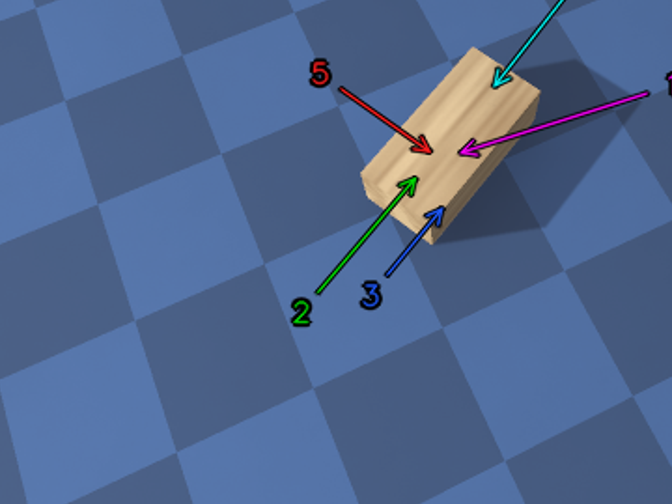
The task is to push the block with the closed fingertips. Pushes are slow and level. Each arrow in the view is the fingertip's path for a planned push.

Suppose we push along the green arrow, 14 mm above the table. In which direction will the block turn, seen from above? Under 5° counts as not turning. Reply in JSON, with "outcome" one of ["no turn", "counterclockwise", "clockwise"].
{"outcome": "no turn"}
